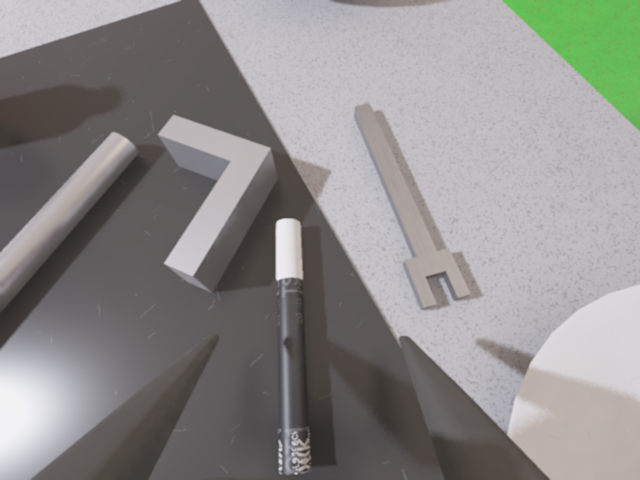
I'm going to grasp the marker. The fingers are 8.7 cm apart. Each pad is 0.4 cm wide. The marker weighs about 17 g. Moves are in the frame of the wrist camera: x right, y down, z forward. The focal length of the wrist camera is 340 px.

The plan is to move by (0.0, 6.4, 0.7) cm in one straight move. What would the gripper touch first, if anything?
Nothing

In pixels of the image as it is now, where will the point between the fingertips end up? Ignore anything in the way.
(309, 461)
